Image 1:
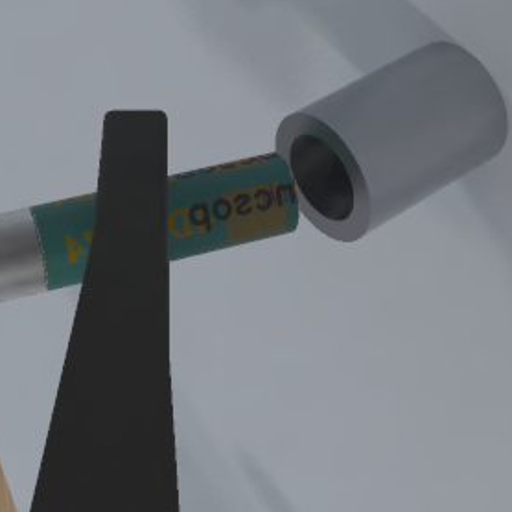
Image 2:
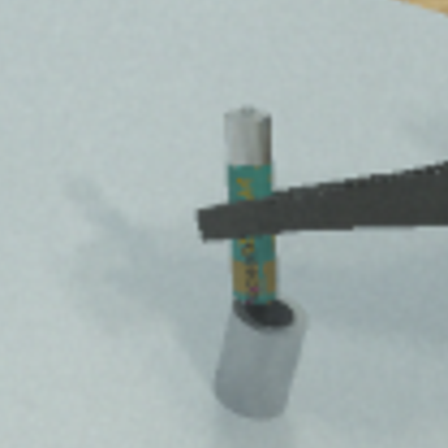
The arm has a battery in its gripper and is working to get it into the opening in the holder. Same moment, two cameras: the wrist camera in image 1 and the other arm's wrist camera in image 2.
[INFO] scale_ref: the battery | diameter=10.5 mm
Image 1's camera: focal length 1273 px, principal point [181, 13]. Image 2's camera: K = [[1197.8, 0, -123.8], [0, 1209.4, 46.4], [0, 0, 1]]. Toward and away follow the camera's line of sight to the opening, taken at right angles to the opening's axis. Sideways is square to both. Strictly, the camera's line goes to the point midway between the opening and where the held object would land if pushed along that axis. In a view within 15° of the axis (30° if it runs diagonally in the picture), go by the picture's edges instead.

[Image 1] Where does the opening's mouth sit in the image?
[321, 177]
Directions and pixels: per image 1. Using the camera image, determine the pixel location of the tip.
[285, 191]
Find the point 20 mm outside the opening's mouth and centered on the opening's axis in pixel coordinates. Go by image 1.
[197, 246]
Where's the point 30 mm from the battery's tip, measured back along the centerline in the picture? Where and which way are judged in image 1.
[58, 244]
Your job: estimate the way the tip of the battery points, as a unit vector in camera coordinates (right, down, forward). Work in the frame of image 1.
[0.95, -0.18, 0.24]
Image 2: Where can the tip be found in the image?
[255, 295]
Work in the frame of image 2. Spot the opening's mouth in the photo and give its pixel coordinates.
[269, 311]
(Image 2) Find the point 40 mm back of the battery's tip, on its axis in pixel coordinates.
[247, 130]
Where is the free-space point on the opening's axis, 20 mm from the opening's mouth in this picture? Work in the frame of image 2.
[287, 241]
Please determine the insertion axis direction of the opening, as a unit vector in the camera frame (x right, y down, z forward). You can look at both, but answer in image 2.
[-0.05, 0.90, 0.44]
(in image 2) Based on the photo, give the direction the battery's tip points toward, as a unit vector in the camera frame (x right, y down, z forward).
[0.09, 0.99, 0.14]
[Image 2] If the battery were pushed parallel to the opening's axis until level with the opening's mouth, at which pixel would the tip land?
[252, 306]
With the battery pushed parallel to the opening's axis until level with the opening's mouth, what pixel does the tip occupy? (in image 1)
[304, 180]
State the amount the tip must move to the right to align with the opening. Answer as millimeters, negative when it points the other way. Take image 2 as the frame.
4.0
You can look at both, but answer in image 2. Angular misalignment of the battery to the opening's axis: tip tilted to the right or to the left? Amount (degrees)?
right, 14.7 degrees
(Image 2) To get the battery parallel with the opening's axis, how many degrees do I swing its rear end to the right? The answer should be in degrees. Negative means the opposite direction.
14.7
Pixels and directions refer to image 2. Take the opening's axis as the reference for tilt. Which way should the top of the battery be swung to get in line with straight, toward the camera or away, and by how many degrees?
Toward the camera, 13.3°
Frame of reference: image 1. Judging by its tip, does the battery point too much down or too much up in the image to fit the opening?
down
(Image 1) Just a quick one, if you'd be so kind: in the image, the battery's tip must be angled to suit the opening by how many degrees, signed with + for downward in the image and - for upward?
-15.1°
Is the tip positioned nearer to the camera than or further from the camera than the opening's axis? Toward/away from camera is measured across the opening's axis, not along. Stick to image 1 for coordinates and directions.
further
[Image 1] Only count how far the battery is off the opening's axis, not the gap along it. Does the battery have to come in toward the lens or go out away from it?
in
